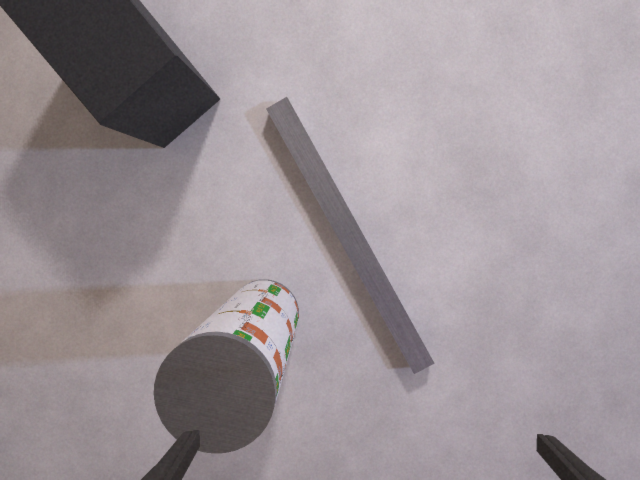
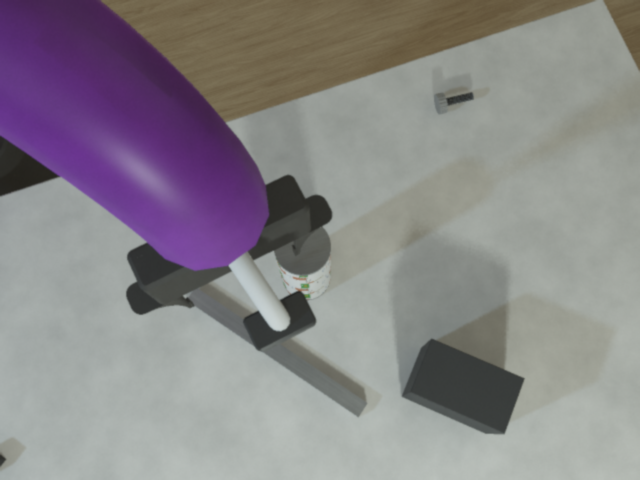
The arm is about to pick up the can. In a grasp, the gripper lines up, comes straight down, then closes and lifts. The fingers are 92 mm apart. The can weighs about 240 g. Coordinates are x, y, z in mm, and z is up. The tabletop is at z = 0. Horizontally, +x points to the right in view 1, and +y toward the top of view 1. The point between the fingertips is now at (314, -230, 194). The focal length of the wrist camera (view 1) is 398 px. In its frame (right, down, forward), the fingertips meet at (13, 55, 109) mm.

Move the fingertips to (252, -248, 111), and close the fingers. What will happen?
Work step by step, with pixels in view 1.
Open fingertips: (131, 374) and (317, 375)
Their height above the table: 111 mm
Way in: clear.
The fingers overlap it by 23 mm from their tips.
Width at the pads: 52 mm
Once gripped, the pads press on it head-on.
Weight: about 240 g
Center of mass: (246, 342), 1 mm horizontally from the middle of where it's gripped
The pads can hold that.
Answer: It's held firmly, and lifts cleanly.
